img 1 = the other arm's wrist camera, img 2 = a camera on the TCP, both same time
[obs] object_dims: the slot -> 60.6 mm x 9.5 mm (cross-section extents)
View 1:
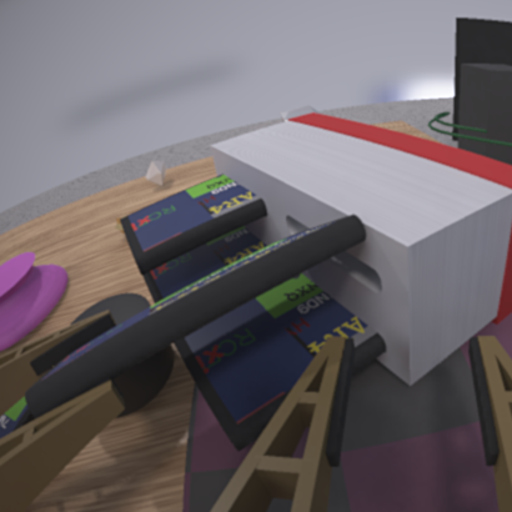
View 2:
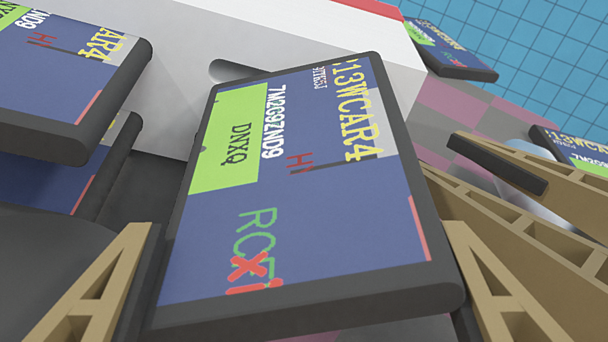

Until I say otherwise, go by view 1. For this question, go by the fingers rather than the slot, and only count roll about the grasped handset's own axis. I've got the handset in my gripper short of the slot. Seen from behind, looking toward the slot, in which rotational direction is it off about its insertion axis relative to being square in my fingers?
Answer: Counter-clockwise
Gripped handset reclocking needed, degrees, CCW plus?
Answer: -13°
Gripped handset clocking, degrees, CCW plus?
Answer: +13°
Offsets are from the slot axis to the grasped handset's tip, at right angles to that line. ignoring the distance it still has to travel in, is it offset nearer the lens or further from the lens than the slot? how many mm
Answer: nearer the lens, 2 mm
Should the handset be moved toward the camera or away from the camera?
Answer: away from the camera
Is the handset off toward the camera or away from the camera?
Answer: toward the camera
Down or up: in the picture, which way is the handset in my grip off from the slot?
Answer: up
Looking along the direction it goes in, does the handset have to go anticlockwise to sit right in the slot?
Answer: No
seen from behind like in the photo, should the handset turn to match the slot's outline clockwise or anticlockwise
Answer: clockwise
